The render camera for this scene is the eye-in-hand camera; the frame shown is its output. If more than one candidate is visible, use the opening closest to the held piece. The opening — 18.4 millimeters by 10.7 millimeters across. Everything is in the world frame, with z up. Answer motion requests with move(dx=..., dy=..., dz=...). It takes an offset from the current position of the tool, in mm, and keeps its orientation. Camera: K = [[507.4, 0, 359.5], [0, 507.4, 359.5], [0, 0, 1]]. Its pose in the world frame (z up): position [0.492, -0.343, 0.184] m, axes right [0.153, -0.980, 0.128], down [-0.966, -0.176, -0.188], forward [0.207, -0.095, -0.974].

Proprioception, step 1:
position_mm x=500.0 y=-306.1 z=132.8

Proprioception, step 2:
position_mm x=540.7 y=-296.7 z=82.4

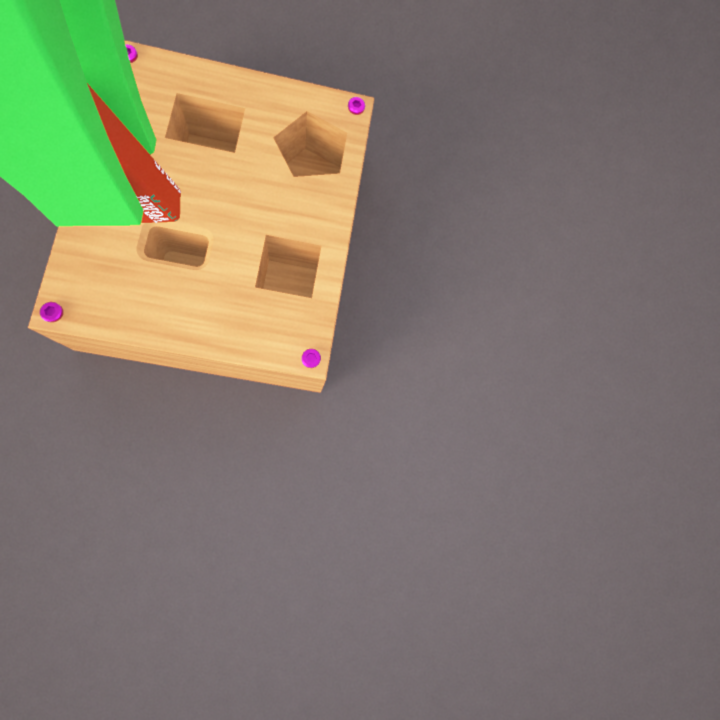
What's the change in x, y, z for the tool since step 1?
x=40.7 y=9.4 z=-50.4

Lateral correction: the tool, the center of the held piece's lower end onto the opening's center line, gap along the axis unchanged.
move(dx=5.2, dy=2.3, dz=0.0)

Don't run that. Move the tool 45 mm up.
move(dx=0.0, dy=0.0, dz=45.0)
